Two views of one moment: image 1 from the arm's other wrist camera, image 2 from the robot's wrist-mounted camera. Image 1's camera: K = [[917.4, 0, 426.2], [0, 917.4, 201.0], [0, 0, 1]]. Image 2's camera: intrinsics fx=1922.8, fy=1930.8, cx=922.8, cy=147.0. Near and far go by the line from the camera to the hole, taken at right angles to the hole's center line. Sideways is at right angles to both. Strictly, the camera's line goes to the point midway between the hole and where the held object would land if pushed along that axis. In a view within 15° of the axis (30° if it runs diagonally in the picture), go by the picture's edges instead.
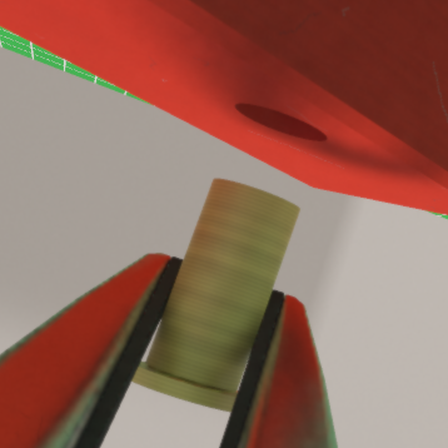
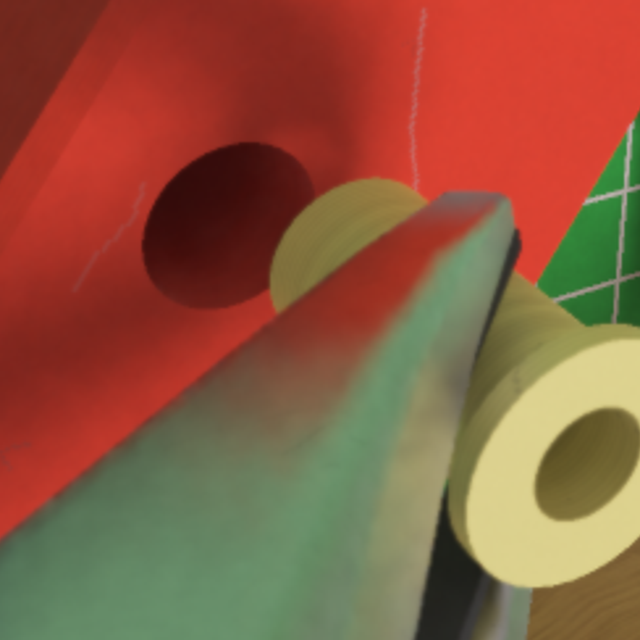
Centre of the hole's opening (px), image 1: (281, 122)
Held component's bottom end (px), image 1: (257, 194)
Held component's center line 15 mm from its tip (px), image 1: (219, 299)
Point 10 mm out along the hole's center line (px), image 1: (256, 192)
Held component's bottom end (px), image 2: (355, 260)
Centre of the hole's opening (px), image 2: (231, 226)
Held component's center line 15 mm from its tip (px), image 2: (472, 363)
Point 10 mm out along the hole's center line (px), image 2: (302, 288)
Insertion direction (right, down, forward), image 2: [-0.70, -0.39, 0.60]
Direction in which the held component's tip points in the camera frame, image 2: [-0.68, -0.40, 0.61]
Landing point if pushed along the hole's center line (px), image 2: (284, 202)
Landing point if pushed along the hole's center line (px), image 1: (280, 128)
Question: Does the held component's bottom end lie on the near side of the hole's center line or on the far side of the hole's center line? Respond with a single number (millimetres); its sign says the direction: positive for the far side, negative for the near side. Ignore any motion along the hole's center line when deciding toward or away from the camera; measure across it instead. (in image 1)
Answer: +4.1
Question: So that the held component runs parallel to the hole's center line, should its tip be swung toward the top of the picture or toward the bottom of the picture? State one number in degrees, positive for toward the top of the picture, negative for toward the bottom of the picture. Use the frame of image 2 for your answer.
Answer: -1
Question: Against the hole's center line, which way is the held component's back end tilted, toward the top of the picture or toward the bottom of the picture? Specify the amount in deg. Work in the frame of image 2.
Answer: 1° down
